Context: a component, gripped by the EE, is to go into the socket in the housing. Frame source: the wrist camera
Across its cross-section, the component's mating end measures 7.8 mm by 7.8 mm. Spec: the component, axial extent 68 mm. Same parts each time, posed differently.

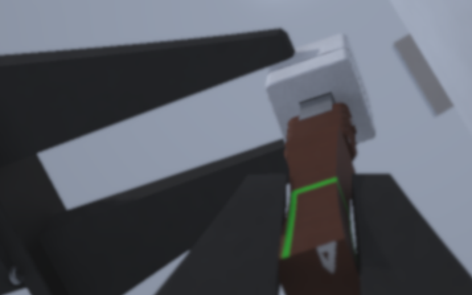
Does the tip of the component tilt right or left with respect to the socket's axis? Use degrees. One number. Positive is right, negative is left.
0.2
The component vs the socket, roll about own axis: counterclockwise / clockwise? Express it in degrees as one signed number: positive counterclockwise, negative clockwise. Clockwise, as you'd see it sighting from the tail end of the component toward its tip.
0.0
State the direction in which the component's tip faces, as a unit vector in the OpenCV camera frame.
[-0.02, -0.22, 0.98]

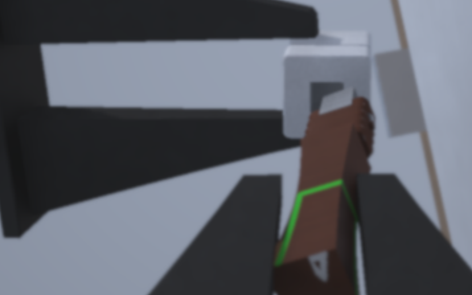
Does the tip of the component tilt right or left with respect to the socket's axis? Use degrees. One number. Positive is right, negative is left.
1.5
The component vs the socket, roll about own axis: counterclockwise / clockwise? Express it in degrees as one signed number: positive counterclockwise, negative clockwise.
20.9
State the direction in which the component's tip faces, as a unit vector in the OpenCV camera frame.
[0.08, -0.26, 0.96]

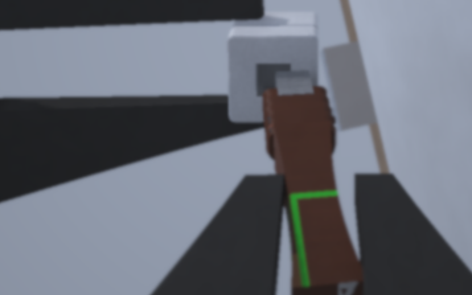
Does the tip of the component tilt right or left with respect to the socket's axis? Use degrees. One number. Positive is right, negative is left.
-7.9
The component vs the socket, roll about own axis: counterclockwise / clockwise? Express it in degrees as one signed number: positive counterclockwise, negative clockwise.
0.0
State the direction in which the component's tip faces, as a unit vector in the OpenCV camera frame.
[-0.14, -0.40, 0.91]
